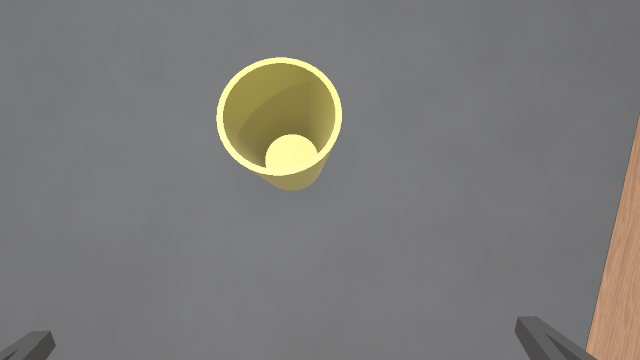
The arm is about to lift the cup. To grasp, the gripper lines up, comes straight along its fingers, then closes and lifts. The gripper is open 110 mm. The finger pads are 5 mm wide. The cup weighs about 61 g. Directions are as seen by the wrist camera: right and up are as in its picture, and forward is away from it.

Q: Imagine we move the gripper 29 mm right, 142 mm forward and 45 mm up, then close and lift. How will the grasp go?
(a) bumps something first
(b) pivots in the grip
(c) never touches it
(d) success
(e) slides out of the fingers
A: a
